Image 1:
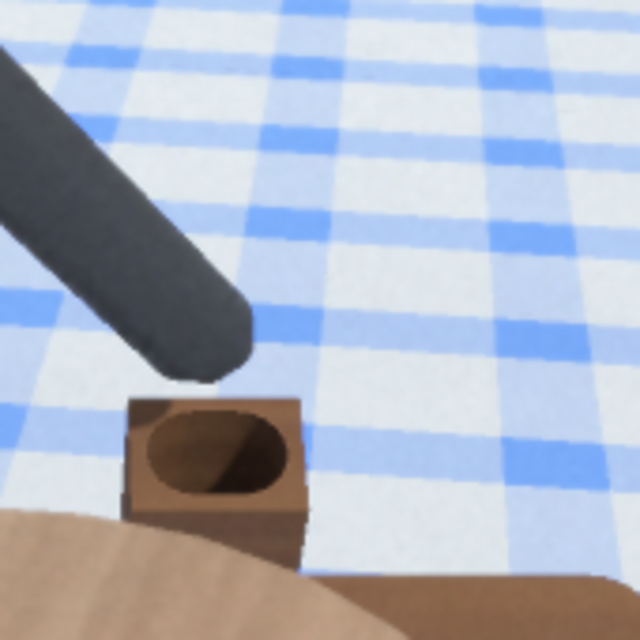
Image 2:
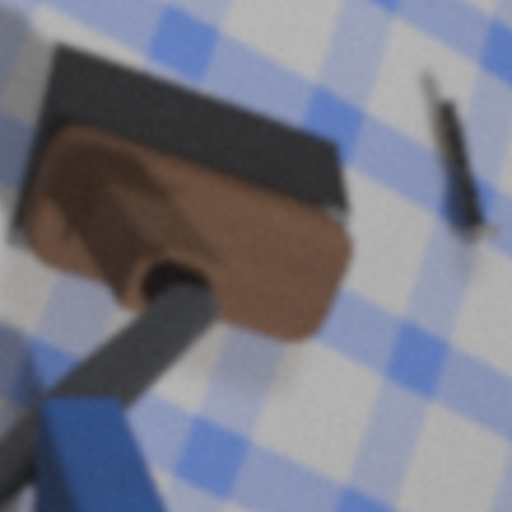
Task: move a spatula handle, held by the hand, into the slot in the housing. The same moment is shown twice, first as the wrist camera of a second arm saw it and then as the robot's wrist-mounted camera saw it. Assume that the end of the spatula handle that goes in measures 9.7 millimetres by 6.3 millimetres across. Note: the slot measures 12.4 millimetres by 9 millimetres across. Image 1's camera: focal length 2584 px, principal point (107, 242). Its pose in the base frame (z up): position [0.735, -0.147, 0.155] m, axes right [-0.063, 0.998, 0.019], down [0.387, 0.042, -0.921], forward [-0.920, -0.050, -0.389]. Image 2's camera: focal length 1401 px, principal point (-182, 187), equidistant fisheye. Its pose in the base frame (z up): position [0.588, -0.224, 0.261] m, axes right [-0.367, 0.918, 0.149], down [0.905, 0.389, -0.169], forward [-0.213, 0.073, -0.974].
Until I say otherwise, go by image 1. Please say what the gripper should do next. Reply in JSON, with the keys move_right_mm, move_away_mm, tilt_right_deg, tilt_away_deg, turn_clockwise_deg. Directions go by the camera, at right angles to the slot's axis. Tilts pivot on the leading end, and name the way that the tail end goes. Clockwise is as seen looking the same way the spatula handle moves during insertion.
{"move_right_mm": 0.3, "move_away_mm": -1.9, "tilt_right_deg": 30, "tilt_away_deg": 11, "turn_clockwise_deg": 18}
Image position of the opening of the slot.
(217, 452)
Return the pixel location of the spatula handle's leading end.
(224, 357)
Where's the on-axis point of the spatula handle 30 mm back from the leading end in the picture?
(46, 182)
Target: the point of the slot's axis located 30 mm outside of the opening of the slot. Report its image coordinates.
(242, 229)
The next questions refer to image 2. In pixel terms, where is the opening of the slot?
(175, 288)
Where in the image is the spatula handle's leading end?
(197, 301)
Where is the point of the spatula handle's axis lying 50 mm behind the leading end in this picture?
(86, 400)
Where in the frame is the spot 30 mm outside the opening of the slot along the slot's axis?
(226, 360)
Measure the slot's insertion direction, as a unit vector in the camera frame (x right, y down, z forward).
[-0.01, -0.27, 0.96]
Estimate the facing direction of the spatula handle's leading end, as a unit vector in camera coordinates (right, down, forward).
[0.51, -0.17, 0.84]
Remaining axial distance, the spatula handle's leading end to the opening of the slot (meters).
0.011 m
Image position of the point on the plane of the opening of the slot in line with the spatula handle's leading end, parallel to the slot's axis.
(179, 277)
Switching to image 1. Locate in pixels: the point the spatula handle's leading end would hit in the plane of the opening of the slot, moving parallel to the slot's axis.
(215, 434)
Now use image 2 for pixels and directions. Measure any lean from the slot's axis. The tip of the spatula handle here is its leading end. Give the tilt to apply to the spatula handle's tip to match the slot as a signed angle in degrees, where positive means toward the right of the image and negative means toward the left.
-31°
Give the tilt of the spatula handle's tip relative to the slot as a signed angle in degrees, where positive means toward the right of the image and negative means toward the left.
+31°
